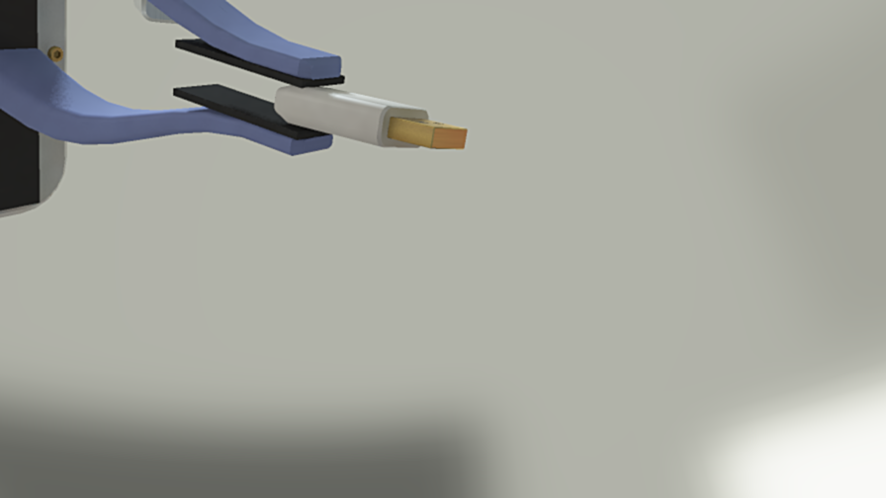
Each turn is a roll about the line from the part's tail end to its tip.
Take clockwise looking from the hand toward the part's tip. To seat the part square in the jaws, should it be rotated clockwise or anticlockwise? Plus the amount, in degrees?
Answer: 7° clockwise

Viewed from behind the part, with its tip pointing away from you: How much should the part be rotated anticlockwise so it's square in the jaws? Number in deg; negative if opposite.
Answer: -7

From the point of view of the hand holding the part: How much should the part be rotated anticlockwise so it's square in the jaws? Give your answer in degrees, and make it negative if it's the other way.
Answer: -7
